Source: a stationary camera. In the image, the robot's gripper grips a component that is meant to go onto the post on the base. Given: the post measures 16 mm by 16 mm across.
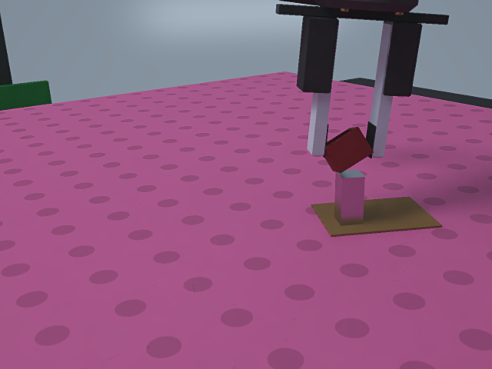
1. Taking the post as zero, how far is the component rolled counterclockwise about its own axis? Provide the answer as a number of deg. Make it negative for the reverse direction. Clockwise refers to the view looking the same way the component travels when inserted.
0

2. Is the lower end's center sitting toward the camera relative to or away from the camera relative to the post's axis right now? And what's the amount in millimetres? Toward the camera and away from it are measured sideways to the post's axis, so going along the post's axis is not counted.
toward, 3.3 mm

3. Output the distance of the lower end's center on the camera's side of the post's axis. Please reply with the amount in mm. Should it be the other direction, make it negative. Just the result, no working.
3.3

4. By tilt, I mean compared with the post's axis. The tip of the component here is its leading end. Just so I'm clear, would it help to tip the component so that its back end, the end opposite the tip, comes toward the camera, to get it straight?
Yes

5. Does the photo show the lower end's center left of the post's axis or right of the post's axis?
right

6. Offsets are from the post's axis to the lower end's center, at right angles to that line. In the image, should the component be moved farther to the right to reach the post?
No

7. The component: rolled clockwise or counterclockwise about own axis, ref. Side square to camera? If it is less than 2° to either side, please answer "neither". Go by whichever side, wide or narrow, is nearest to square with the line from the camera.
counterclockwise

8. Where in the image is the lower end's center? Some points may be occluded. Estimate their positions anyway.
(352, 162)

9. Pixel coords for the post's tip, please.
(350, 173)

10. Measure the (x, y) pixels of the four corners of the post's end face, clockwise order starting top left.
(335, 170), (357, 169), (365, 176), (342, 178)

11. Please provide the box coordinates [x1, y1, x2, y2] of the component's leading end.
[332, 151, 374, 173]

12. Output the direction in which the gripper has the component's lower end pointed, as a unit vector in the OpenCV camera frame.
[0.53, 0.84, 0.09]

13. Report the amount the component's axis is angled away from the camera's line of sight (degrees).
81°

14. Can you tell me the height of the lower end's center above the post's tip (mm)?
9.5 mm

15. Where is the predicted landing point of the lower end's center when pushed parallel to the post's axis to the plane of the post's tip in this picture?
(352, 175)

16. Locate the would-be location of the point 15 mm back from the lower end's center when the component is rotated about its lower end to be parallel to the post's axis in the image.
(353, 140)

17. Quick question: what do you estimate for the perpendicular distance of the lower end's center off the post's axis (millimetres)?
3.6 mm
